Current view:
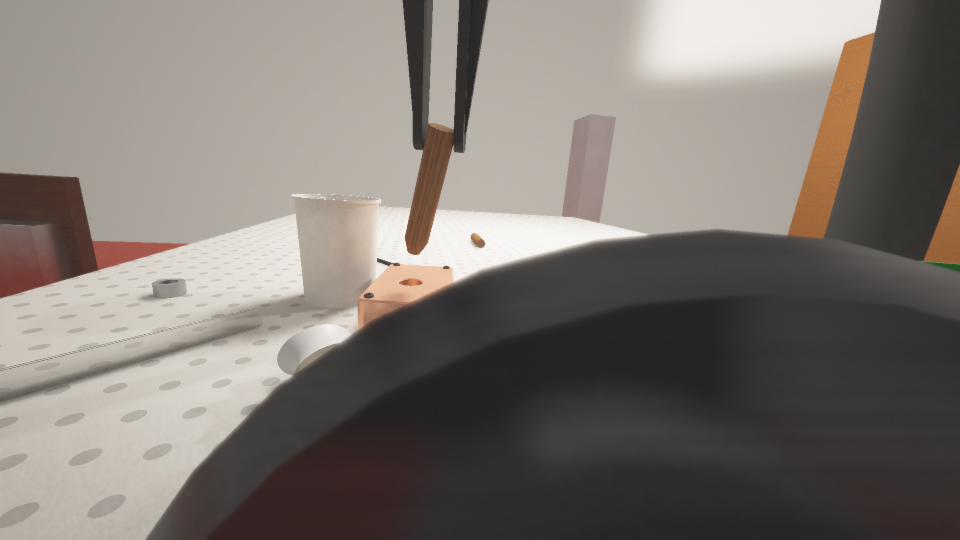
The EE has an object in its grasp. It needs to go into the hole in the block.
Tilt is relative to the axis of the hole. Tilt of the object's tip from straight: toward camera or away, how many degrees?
Away, 19.4°
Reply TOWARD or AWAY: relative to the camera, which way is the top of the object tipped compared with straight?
TOWARD
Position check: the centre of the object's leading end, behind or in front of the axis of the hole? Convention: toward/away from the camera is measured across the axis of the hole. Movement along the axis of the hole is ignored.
in front
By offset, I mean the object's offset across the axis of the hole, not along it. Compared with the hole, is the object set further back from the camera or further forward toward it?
Further forward
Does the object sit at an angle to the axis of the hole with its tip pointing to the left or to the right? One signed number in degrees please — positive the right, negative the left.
-10.0
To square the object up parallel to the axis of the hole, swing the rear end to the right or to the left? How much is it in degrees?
left, 10.0°
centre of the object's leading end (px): (413, 251)
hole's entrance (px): (410, 282)
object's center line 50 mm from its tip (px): (433, 165)
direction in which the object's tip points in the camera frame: [-0.30, 0.81, 0.50]
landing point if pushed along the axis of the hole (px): (412, 286)
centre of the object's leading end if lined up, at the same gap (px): (411, 248)
